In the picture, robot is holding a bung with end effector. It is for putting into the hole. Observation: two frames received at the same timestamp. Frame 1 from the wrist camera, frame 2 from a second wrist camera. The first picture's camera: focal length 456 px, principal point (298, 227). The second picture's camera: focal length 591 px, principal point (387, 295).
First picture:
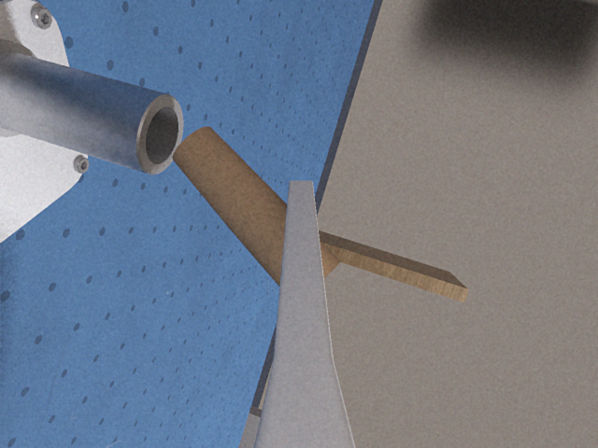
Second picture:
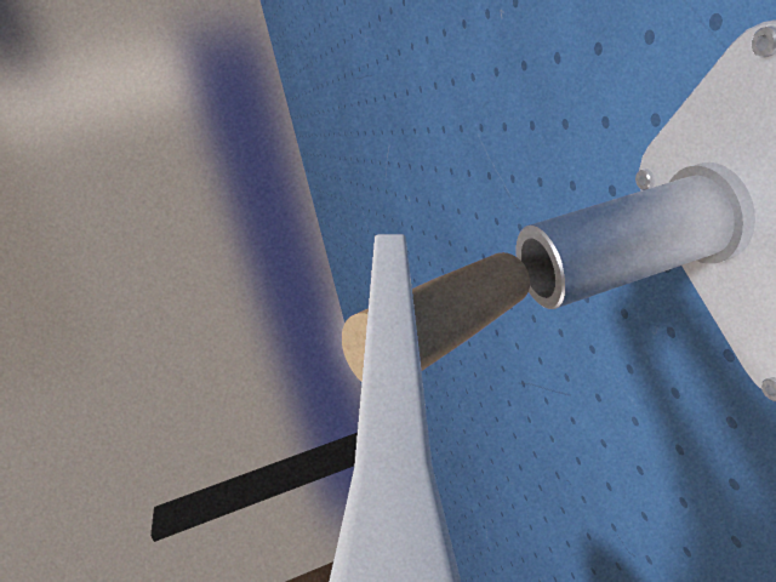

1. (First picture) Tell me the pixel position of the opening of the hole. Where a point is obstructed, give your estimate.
(162, 135)
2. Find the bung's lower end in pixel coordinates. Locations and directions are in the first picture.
(192, 144)
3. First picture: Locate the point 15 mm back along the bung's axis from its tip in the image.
(241, 198)
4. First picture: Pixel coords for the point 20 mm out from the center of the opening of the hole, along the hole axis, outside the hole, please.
(251, 162)
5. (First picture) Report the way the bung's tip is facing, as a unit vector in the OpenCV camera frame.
[-0.67, -0.74, 0.06]
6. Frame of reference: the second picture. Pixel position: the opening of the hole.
(537, 268)
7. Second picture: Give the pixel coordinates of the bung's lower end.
(506, 278)
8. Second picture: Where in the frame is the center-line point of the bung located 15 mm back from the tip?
(460, 303)
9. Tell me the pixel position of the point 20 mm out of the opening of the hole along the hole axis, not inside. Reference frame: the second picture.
(443, 298)
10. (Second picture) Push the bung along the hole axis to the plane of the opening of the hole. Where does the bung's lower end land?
(537, 268)
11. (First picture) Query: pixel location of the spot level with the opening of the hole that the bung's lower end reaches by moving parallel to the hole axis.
(163, 135)
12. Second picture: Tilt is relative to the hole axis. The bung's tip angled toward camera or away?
away
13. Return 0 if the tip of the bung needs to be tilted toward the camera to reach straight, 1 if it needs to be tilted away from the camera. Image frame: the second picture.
0
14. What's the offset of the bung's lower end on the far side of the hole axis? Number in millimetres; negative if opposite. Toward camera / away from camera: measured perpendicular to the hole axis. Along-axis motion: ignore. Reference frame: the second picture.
0.1
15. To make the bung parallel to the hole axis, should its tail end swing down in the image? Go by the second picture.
no
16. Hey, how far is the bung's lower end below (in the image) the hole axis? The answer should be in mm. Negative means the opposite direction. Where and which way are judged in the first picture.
-0.1
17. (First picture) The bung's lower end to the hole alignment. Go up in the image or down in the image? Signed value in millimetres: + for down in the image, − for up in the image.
0.1
